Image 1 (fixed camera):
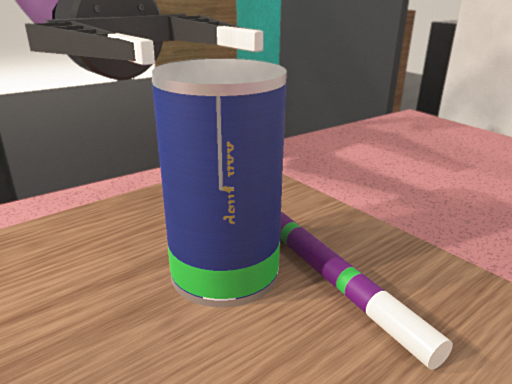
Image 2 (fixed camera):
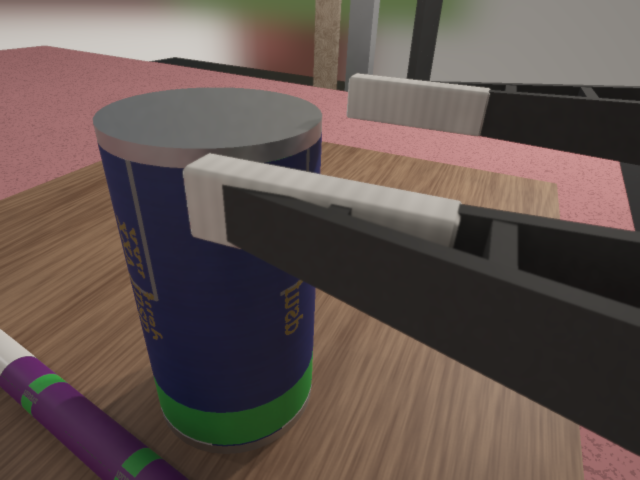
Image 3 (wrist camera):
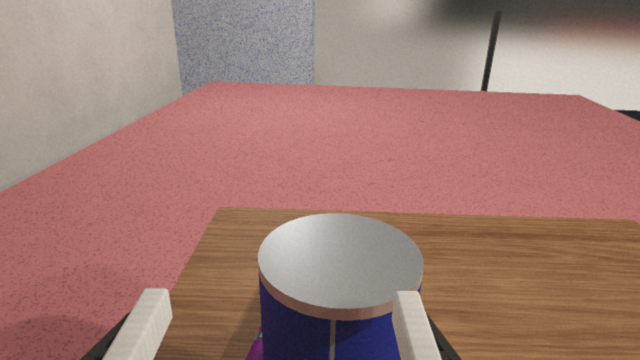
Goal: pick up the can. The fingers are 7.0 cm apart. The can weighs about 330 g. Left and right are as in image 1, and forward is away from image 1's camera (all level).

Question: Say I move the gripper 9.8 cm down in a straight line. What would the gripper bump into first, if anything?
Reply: The table
